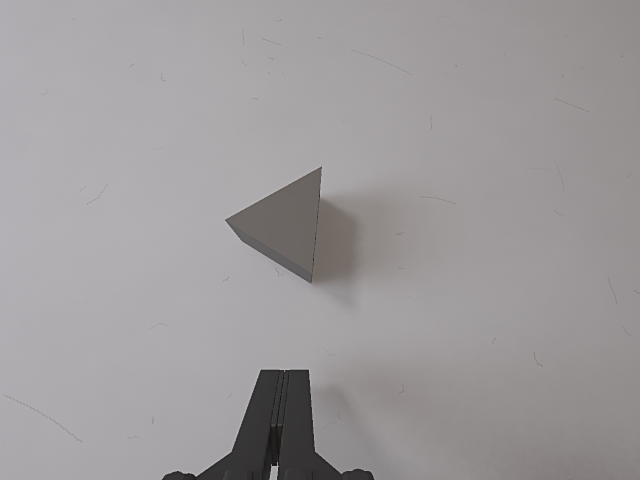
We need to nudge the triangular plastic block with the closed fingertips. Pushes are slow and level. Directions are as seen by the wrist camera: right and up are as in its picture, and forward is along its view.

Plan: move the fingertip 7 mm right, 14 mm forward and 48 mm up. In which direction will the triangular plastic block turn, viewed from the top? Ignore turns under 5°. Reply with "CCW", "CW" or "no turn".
CCW

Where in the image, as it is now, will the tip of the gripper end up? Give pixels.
(304, 262)

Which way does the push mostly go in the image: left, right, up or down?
up

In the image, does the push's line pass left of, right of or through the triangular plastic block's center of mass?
Right of it

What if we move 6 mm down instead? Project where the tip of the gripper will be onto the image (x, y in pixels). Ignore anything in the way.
(284, 402)

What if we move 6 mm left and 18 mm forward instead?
(275, 367)
